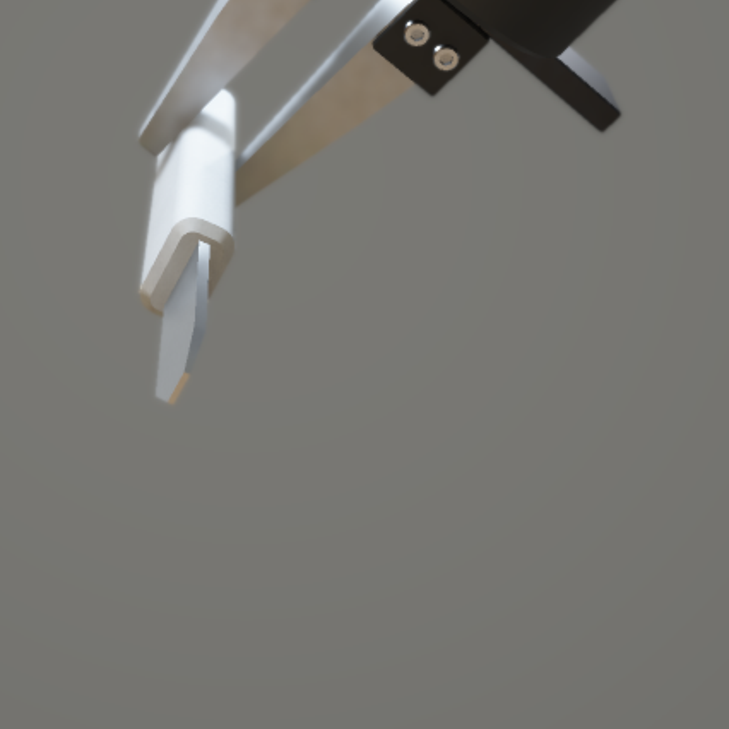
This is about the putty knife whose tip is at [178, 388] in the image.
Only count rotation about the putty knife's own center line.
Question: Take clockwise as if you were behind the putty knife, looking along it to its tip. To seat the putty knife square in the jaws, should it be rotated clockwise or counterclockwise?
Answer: Counterclockwise
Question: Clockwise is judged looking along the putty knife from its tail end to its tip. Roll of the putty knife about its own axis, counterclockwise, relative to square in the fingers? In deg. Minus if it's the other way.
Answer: -14
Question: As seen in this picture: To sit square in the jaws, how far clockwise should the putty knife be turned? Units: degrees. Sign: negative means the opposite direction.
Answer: 14
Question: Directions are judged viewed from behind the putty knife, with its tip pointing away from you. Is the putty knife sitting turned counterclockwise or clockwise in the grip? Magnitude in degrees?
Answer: Clockwise, 14°
